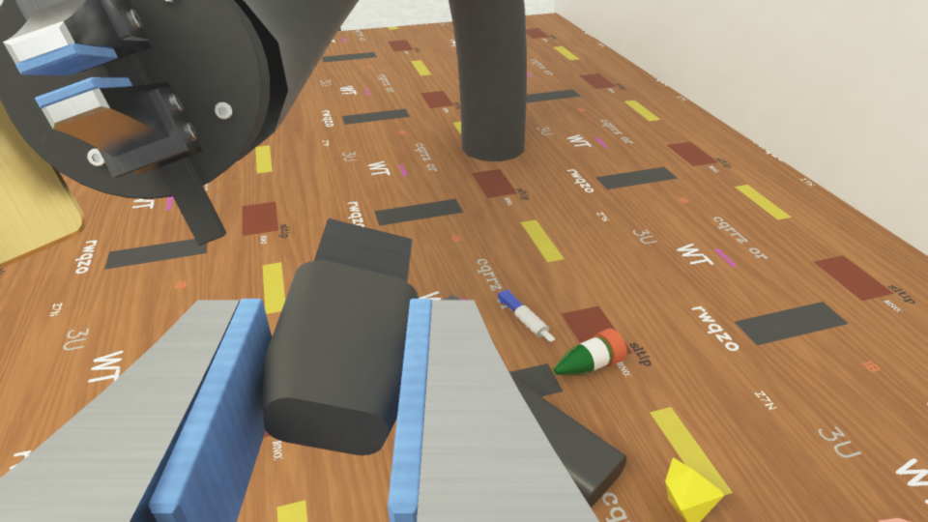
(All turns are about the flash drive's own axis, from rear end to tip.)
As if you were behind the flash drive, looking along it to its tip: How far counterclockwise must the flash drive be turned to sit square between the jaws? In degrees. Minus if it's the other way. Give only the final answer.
17
